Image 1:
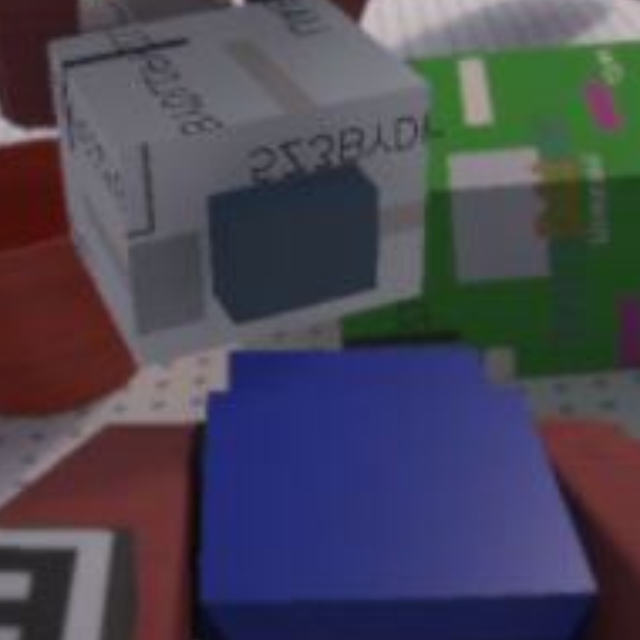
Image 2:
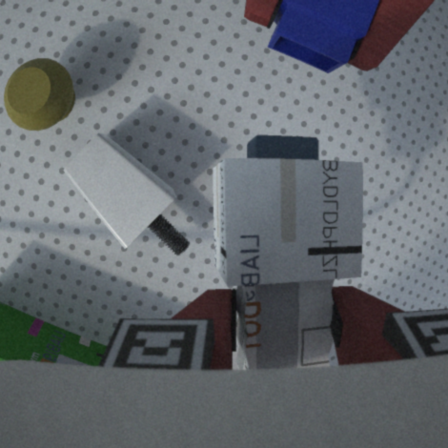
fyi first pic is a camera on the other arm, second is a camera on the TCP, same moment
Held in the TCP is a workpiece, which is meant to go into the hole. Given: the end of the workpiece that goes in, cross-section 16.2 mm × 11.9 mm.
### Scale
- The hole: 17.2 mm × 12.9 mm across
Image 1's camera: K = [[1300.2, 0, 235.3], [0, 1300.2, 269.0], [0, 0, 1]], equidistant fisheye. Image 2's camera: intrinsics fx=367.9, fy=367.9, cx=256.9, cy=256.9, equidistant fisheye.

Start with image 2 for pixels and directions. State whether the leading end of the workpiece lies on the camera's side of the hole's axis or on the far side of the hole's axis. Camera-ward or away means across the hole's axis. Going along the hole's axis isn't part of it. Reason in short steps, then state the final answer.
Image 2: tip at (281, 139), hole at (304, 54)
Image 1: tip at (309, 260), hole at (348, 431)
Let g be the gap along the axis, d the offset away from image 2's camera, and s the offset to the right in image 2
s ≈ 2.7 mm
In image 2 it looks 23.0 mm out along the axis: 0.95 g + 0.31 d = 23.0
In image 1 it looks 17.4 mm out along the axis: 0.52 g - 0.81 d + 0.27 s = 17.4
Solving: g = 25.6 mm, d = -4.2 mm
=> camera's side

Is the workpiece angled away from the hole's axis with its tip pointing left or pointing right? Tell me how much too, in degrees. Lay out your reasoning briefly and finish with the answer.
Tip at (281, 139)
50 mm back along its center line: (282, 324)
If it were straight, that would be at (216, 306)
The difference has a component of 65.7 px right
At about 3.53 px/mm, that's 65.7 / 3.53 = 18.6 mm
Its rear end leans asin(18.6 / 50) = 22° that way, so its tip points left
=> left, 22°

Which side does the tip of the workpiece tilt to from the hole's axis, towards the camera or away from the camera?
away

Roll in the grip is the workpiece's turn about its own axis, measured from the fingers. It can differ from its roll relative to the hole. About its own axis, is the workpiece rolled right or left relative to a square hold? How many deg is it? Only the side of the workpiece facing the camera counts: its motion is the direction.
right, 10°

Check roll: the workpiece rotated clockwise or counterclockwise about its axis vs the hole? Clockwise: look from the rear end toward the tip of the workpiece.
clockwise
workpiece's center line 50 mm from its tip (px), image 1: (155, 68)
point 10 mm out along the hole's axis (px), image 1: (340, 374)
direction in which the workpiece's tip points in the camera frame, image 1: [0.36, 0.51, -0.78]
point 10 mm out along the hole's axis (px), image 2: (292, 85)
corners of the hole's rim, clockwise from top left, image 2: (280, 36), (339, 62), (325, 71), (272, 48)
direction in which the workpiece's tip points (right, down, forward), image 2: [-0.01, -0.99, -0.16]
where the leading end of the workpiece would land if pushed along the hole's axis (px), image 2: (315, 54)
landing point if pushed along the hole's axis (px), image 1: (326, 385)
